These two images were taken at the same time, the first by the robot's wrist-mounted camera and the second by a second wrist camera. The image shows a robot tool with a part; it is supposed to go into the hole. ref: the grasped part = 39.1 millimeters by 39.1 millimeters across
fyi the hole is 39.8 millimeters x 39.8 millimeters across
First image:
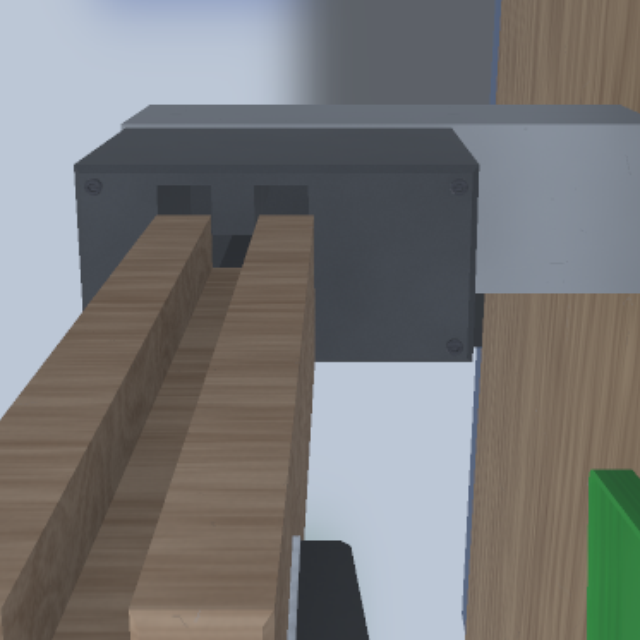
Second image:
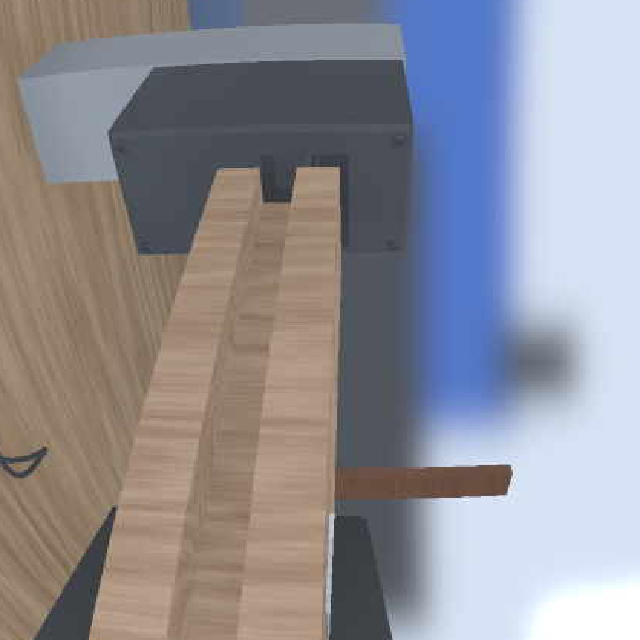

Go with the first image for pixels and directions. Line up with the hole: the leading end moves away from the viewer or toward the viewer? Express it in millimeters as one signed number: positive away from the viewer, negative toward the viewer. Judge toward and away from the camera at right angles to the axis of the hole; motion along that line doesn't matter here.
-3.1
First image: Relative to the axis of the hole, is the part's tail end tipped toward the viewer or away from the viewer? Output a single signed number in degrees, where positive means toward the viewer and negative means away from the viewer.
0
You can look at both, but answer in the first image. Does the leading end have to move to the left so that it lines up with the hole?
Yes
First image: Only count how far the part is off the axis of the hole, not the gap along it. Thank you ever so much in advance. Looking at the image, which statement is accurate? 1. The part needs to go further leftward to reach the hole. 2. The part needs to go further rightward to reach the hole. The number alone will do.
1
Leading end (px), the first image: (237, 289)
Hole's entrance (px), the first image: (234, 257)
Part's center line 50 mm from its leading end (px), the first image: (210, 371)
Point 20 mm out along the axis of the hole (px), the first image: (225, 282)
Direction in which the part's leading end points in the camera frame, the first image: [0.00, -0.21, 0.98]
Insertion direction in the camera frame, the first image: [0.00, -0.21, 0.98]
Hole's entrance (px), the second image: (293, 202)
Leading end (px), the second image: (282, 215)
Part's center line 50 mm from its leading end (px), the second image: (266, 320)
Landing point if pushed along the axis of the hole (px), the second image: (286, 193)
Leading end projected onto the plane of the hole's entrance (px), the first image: (242, 272)
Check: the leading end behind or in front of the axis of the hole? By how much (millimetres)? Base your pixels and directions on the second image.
In front, 3.5 mm
